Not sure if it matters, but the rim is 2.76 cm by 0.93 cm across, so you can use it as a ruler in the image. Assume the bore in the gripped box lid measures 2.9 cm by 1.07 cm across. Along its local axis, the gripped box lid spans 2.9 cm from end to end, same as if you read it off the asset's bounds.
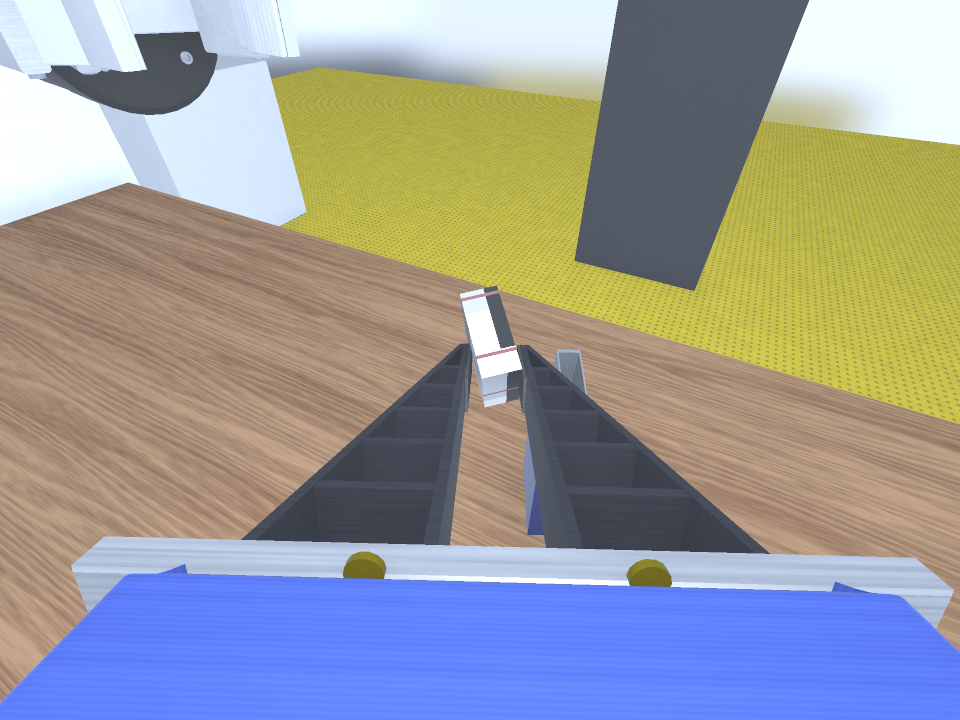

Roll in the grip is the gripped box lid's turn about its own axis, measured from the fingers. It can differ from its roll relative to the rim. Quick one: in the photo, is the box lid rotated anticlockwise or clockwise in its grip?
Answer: It's rotated anticlockwise in its grip.
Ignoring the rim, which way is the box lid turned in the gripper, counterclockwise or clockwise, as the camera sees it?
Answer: It's turned counterclockwise in the gripper.
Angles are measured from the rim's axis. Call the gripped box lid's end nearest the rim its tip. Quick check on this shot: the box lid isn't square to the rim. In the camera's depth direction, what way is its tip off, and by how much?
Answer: Away from the camera, 15°
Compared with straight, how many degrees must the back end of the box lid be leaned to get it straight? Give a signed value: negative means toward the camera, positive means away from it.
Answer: +15°
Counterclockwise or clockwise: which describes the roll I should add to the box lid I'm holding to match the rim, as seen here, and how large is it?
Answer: Clockwise, 15°.
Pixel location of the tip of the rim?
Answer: (572, 377)
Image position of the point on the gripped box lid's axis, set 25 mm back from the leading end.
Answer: (490, 335)
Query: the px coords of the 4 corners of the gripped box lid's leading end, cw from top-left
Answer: (465, 333), (497, 326), (518, 399), (484, 407)
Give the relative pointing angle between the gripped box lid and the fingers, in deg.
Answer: 43 degrees
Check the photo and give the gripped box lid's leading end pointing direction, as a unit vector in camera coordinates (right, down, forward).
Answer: [0.04, 0.40, 0.91]
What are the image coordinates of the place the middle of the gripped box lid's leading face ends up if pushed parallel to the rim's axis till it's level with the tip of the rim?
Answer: (491, 372)
